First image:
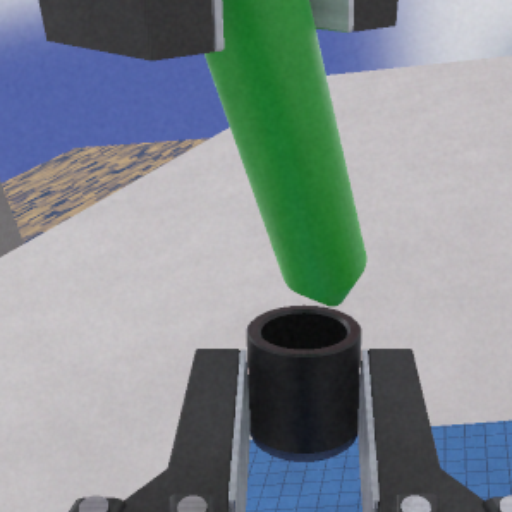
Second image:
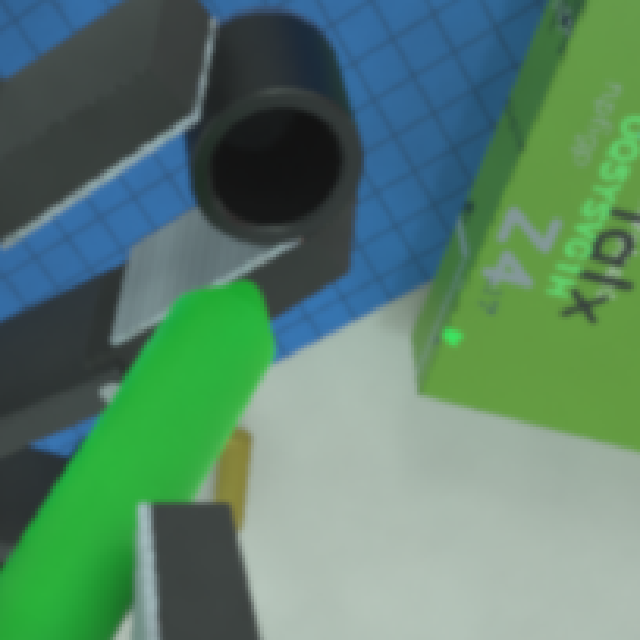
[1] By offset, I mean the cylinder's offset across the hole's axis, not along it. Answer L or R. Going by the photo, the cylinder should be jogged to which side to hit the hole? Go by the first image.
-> L

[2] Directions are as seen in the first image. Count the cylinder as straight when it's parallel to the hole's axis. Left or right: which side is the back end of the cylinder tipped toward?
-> Left

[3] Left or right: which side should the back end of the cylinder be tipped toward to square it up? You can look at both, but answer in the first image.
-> Right

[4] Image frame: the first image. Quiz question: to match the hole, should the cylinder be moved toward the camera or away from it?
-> Away from it

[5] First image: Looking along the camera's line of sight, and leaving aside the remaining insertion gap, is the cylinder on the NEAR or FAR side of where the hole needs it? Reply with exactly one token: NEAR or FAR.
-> NEAR

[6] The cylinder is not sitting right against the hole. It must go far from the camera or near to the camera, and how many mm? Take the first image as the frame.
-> Far from the camera, by 10.1 mm.

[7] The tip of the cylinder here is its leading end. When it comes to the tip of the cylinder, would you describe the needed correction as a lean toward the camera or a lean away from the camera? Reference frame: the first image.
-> Toward
